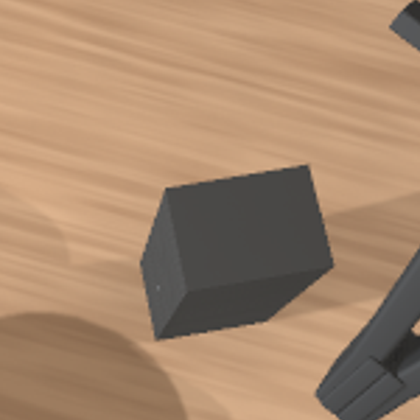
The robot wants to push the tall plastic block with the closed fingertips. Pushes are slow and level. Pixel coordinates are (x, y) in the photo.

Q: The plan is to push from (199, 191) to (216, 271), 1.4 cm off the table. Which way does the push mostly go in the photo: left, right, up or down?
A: down

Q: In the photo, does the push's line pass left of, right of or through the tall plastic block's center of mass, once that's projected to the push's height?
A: Right of it

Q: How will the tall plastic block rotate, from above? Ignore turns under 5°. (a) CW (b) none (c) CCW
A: a
